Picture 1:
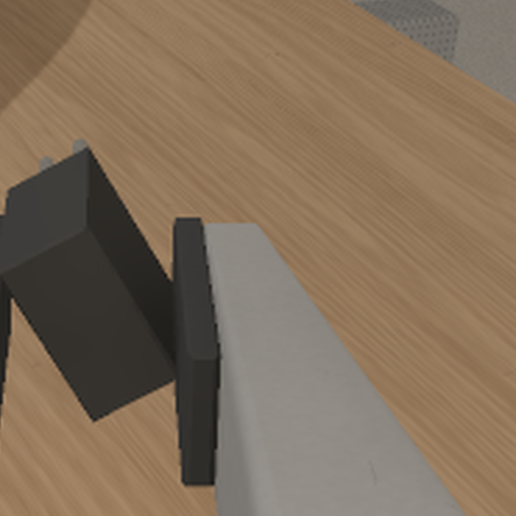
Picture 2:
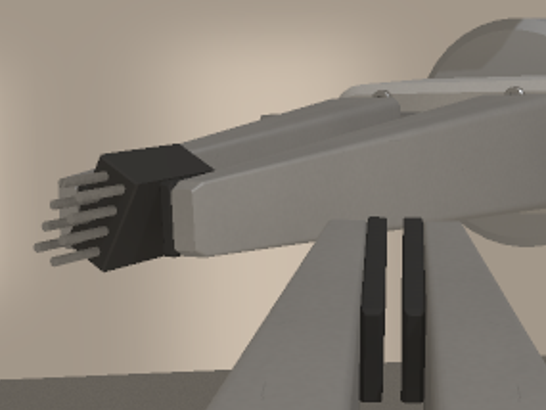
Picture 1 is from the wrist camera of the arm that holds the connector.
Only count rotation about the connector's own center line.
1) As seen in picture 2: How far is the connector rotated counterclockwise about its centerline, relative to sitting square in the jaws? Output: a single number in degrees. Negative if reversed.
-31
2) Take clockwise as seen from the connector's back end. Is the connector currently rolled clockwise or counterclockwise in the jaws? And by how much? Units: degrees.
Counterclockwise, 31°
